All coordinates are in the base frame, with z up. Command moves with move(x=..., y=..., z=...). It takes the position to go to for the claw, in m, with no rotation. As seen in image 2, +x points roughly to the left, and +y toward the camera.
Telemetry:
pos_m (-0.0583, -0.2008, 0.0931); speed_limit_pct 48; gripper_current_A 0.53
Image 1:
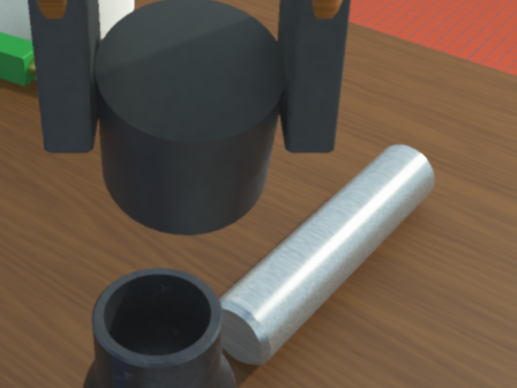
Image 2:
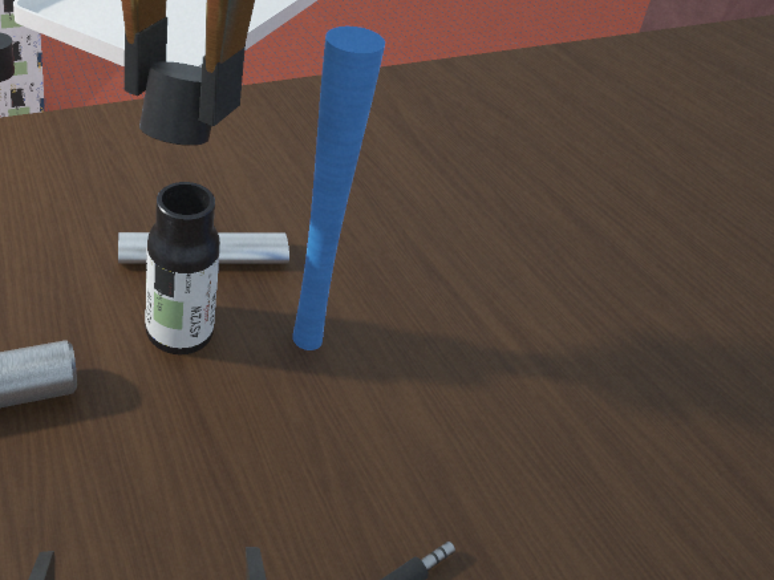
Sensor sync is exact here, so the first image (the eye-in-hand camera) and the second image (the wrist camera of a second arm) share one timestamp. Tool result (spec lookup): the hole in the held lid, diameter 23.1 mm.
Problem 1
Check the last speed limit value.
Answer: 48%
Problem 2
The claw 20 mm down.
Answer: move(x=-0.0583, y=-0.2008, z=0.0731)
